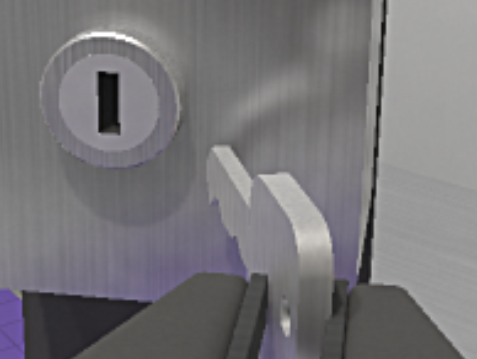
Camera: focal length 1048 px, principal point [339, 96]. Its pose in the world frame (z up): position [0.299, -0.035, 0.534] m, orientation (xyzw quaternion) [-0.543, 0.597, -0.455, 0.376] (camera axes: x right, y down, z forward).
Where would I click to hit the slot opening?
[108, 103]
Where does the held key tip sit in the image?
[215, 169]
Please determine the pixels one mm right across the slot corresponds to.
6.8
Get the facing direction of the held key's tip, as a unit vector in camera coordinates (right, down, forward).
[-0.30, -0.27, 0.92]
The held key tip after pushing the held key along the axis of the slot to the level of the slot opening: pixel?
[216, 167]
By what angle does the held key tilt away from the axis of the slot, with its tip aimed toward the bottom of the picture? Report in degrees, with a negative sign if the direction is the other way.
1.3
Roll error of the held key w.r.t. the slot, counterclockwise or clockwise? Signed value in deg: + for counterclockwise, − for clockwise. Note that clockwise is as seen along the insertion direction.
-0.7
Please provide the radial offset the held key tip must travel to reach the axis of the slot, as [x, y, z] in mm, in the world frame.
[3.4, 15.3, 8.5]
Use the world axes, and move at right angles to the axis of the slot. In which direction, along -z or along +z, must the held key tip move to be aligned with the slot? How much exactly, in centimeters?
0.85 cm +z
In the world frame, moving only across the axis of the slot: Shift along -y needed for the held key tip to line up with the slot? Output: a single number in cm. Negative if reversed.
-1.53
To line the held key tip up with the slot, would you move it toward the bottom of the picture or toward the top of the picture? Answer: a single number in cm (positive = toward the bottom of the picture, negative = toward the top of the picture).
-0.92
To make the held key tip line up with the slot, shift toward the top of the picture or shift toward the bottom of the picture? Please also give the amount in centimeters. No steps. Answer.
0.92 cm up
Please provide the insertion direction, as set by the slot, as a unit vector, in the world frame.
[0.98, -0.22, 0.00]
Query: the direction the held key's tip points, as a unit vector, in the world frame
[0.98, 0.18, -0.04]
